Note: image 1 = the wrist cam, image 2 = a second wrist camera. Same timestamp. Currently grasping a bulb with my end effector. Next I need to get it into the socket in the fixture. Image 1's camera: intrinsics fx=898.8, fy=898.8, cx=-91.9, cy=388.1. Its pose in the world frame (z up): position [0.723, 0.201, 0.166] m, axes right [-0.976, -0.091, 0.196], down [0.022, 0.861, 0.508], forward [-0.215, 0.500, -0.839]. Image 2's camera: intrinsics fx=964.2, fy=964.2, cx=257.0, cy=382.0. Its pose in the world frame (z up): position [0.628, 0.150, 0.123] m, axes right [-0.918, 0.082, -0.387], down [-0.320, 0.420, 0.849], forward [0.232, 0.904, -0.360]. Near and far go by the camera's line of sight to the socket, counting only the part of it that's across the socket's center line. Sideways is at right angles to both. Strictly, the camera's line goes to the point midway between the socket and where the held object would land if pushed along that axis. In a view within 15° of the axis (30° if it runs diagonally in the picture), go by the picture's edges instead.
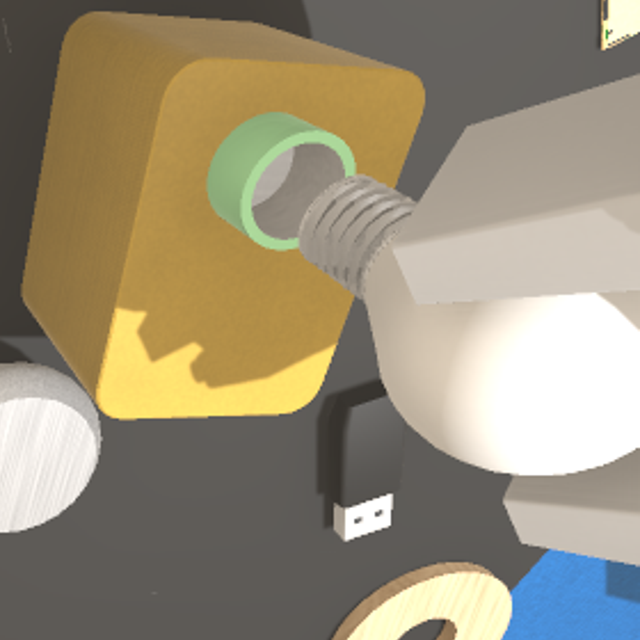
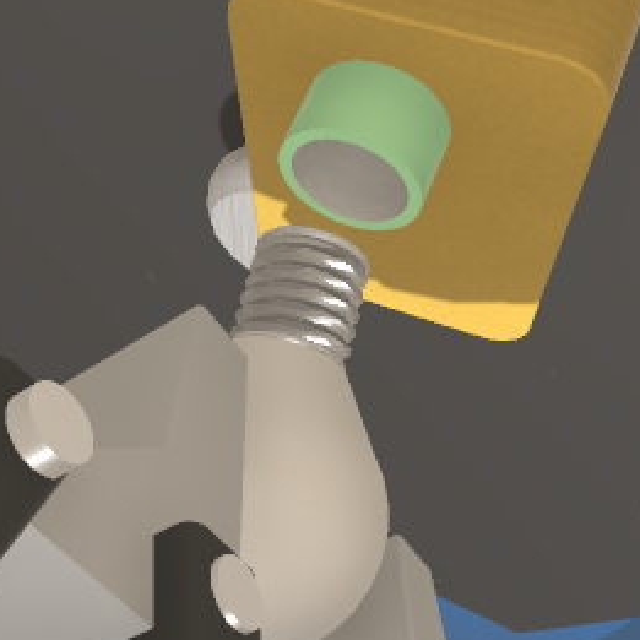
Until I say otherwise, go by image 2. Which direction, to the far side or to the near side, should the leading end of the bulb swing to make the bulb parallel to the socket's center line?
far side

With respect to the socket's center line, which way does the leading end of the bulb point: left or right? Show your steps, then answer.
Leading end at x=314, y=253
20 mm back along its center line: x=265, y=439
If it were straight, that would be at x=235, y=425
The difference has a component of 33.0 px right
At about 10.66 px/mm, that's 33.0 / 10.66 = 3.1 mm
Its tail end leans asin(3.1 / 20) = 9° that way, so its leading end points left
Answer: left

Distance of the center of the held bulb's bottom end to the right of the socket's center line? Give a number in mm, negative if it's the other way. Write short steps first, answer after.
Leading end at x=314, y=253, socket at x=349, y=182
Gap along the axis ≈ 9.1 mm
Pushed straight in, it lands at x=346, y=183
Its miss has a component of 2.3 px left
Scale that way ≈ 9.62 px/mm
Offset = 2.3 / 9.62 = 0.2 mm
Answer: -0.2
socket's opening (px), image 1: x=298, y=192
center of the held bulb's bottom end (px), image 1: x=338, y=218
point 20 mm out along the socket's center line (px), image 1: x=400, y=251
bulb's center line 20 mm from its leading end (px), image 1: x=468, y=303
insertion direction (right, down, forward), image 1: [-0.20, -0.51, 0.84]
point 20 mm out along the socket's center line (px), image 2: x=275, y=343
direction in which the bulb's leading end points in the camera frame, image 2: [0.25, -0.92, 0.30]
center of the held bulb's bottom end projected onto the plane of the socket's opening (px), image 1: x=295, y=194

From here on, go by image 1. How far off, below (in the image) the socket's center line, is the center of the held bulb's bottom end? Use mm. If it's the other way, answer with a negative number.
0.3
